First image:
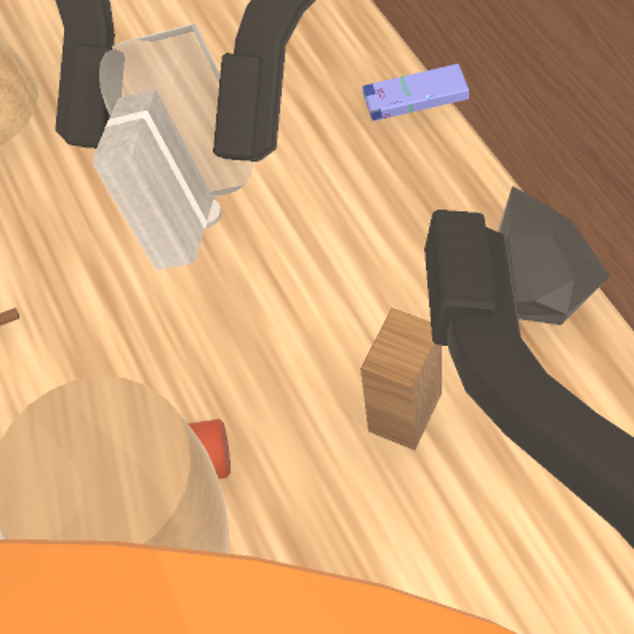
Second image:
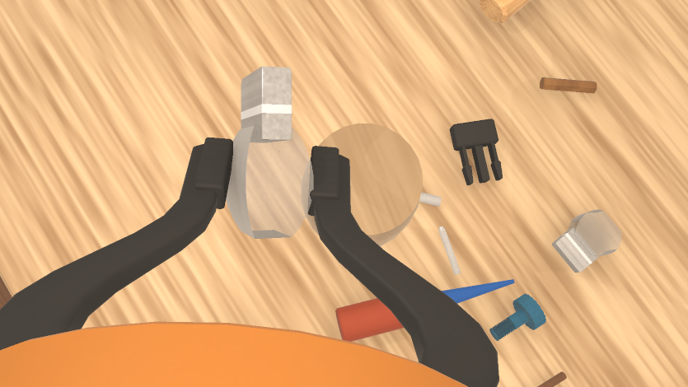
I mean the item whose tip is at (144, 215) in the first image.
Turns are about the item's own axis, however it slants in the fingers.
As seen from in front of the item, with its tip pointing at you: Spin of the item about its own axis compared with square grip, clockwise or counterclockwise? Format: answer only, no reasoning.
Counterclockwise
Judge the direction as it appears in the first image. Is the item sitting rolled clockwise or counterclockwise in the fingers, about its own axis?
Counterclockwise
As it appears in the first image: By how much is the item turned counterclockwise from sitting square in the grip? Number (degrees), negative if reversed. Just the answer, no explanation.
16
